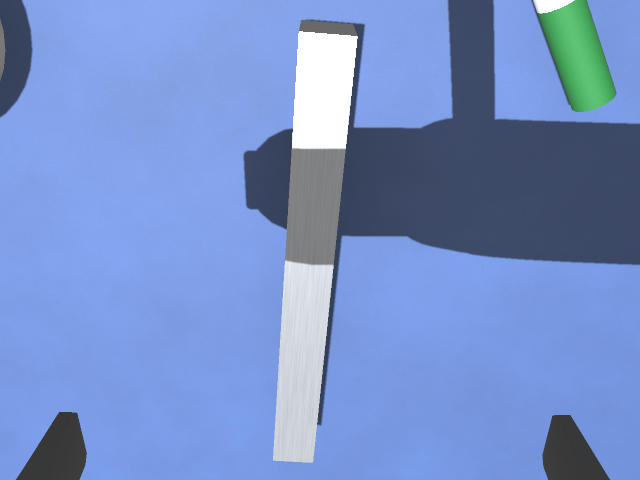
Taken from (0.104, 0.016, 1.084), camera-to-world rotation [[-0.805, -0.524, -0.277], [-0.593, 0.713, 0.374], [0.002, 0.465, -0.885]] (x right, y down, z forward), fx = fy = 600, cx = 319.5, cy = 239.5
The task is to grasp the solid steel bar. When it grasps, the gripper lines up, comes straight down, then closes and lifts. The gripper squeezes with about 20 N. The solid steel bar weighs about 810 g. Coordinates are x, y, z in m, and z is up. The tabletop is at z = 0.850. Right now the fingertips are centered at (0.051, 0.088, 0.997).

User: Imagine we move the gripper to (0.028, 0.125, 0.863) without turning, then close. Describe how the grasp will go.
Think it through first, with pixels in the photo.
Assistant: Open fingertips: (202, 273) and (417, 275)
Their height above the table: 0.013 m
Way in: clear.
The fingers overlap it by 0.014 m from their tips.
Width at the pads: 0.020 m
Once gripped, the pads press on it head-on.
Weight: about 810 g
Center of mass: (307, 271), 0.002 m horizontally from the middle of where it's gripped
The pads can hold that.
Answer: It's held firmly, and lifts cleanly.
